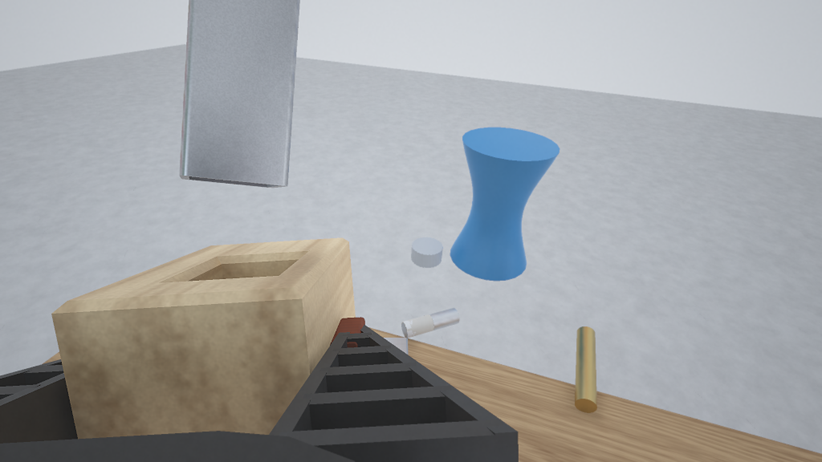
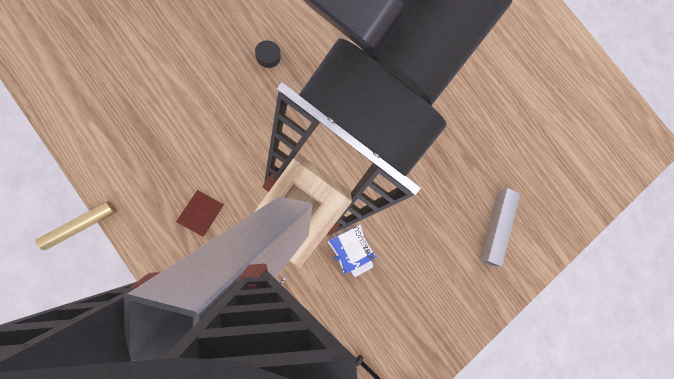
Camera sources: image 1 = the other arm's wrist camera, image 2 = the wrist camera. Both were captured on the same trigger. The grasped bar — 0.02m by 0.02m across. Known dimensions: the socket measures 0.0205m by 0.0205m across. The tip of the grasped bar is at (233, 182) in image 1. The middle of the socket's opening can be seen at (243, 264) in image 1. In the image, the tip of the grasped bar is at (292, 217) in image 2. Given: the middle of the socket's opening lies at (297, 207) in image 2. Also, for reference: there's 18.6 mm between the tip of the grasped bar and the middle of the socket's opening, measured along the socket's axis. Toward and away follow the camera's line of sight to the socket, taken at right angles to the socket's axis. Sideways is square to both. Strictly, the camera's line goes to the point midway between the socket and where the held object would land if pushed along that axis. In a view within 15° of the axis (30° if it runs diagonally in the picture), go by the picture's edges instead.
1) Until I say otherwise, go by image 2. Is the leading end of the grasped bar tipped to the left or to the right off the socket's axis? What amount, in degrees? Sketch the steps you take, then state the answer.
Leading end at (292, 217)
50 mm back along its center line: (251, 255)
If it were straight, that would be at (274, 255)
The difference has a component of 20.5 px to the left
At about 2.59 px/mm, that's 20.5 / 2.59 = 7.9 mm
Its back end leans asin(7.9 / 50) = 9° that way, so its leading end points to the right
=> 9 deg right

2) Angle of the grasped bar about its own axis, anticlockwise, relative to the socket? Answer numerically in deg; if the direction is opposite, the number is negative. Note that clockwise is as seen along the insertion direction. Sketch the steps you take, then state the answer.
Across its leading end, its midline runs from (275, 213) to (310, 220)
Matched to the socket, that would run from (278, 205) to (307, 228)
So it's rolled about 29° anticlockwise
=> 29

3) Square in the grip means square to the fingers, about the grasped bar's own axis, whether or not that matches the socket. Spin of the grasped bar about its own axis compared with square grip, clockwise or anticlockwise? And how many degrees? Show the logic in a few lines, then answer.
Across its leading end, its midline runs from (275, 213) to (310, 220)
Square in the fingers, that would run from (275, 217) to (310, 216)
So it's rolled about 13° clockwise
=> 13 deg clockwise

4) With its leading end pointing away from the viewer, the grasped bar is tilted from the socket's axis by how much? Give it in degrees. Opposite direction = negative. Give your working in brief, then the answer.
Leading end at (292, 217)
50 mm back along its center line: (251, 255)
If it were straight, that would be at (274, 255)
The difference has a component of 10.1 px away from the viewer
At about 2.39 px/mm, that's 10.1 / 2.39 = 4.2 mm
Its back end leans asin(4.2 / 50) = 5° that way, so its leading end points toward the viewer
=> -5
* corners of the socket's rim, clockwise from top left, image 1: (172, 280), (220, 257), (300, 252), (273, 273)
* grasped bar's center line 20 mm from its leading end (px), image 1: (238, 90)
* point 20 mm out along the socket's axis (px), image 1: (232, 176)
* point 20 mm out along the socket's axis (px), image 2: (292, 217)
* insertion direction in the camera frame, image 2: [0.01, -0.21, 0.98]
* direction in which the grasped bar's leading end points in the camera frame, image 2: [0.19, -0.21, 0.96]
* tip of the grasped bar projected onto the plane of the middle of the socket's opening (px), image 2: (297, 207)
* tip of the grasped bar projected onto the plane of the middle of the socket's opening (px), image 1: (243, 264)

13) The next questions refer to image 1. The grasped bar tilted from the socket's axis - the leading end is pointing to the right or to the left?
left

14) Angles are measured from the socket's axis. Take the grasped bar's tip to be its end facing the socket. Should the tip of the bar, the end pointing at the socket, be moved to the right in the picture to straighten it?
Yes
